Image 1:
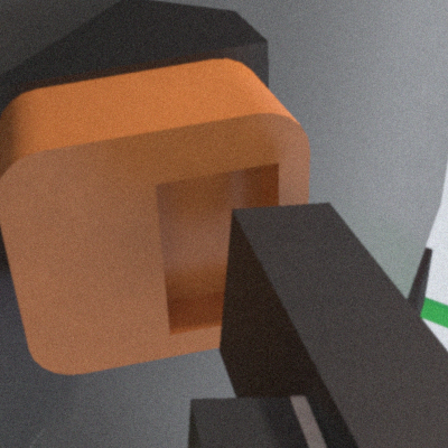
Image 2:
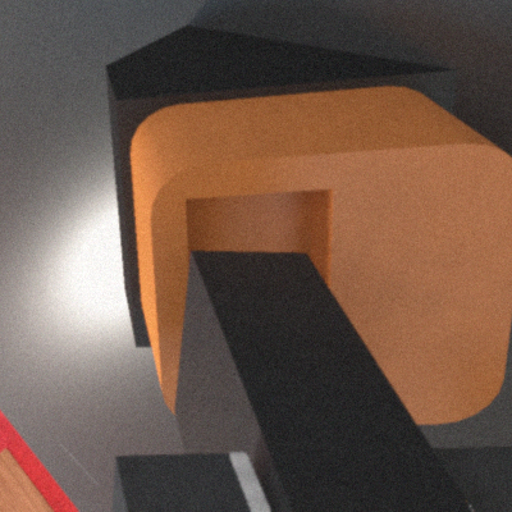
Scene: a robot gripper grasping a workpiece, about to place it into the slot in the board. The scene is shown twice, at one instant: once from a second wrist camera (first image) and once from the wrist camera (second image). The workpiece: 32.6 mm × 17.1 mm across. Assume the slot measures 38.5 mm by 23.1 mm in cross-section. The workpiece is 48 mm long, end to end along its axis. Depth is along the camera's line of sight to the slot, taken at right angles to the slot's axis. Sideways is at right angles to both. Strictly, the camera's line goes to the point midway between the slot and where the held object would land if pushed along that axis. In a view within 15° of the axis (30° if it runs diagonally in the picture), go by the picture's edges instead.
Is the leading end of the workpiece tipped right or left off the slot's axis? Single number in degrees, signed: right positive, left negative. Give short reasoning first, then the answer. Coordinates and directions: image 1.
Leading end at (269, 276)
20 mm back along its center line: (324, 379)
If it were straight, that would be at (327, 381)
The difference has a component of 1.1 px left
At about 6.77 px/mm, that's 1.1 / 6.77 = 0.2 mm
Its tail end leans asin(0.2 / 20) = 1° that way, so its leading end points right
So: 1
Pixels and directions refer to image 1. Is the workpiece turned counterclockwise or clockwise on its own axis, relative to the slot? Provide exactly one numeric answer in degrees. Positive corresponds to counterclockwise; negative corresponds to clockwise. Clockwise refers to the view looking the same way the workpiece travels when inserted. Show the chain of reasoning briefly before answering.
Across its leading end, its midline runs from (228, 279) to (309, 273)
Matched to the slot, that would run from (228, 283) to (310, 269)
So it's rolled about 7° clockwise
So: -7
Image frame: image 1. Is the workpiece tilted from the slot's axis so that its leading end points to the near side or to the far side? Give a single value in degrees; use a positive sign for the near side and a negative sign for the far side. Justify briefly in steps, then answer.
If it were straight, the workpiece would be seen about 51° from end-on
It's seen about 49° from end-on
Its tail end leans 51 - 49 = 2° to the near side, so its leading end points to the far side
So: -2
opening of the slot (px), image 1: (221, 254)
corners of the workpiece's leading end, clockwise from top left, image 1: (235, 209), (320, 203), (300, 335), (222, 342)
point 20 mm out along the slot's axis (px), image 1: (264, 347)
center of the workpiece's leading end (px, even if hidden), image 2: (234, 331)
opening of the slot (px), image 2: (259, 292)
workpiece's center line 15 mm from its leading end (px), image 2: (269, 415)
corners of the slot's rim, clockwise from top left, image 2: (185, 199), (333, 188), (328, 378), (194, 383)
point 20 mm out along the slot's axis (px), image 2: (307, 391)
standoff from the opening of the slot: 7.6 mm
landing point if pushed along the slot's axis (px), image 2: (221, 297)
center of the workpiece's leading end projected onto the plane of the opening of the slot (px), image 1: (252, 245)
